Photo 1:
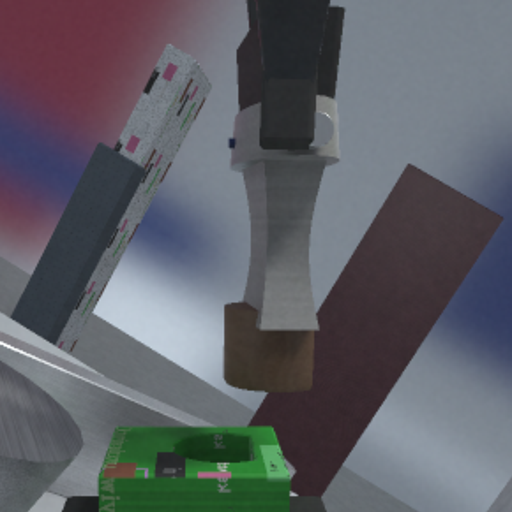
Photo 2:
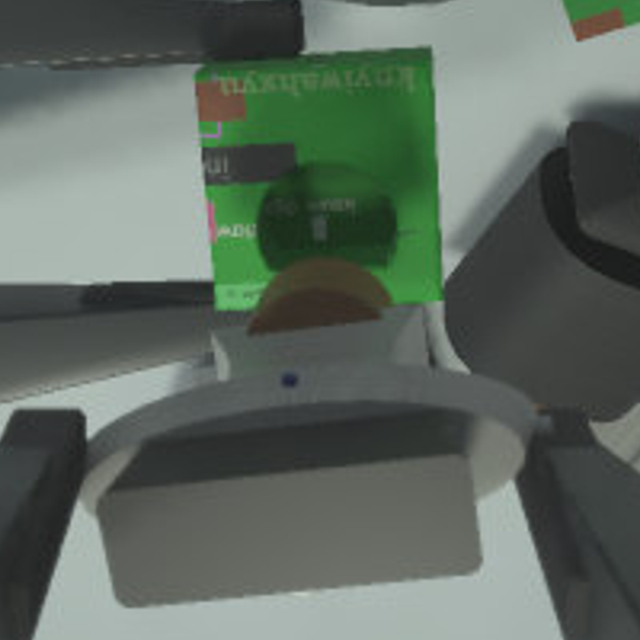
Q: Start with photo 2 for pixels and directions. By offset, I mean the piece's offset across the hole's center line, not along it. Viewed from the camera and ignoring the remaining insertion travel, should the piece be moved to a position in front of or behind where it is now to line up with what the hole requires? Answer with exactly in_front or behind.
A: in_front

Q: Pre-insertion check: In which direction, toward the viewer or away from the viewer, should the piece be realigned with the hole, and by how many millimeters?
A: Toward the viewer, 10 mm

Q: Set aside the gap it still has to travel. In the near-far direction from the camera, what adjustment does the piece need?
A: Move it nearer the camera.

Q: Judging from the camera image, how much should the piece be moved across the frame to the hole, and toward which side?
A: 4 mm toward the left

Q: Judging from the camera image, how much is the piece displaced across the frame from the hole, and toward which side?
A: 4 mm toward the right

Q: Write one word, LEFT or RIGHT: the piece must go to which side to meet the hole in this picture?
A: LEFT

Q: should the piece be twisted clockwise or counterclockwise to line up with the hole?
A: clockwise

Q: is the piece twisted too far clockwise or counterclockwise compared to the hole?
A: counterclockwise

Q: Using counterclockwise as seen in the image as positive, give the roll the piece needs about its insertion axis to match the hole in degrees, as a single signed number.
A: -4
